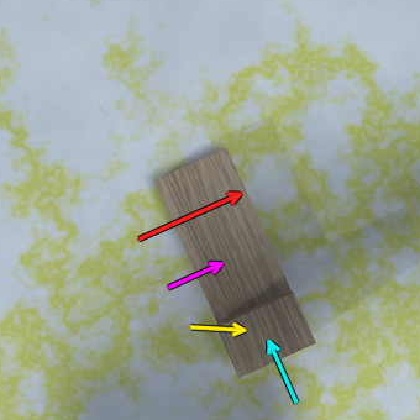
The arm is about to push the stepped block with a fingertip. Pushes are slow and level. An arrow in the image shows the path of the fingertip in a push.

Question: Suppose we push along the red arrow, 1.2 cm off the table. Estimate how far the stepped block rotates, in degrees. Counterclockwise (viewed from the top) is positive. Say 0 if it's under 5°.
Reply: -34

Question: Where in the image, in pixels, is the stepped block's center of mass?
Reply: [241, 277]
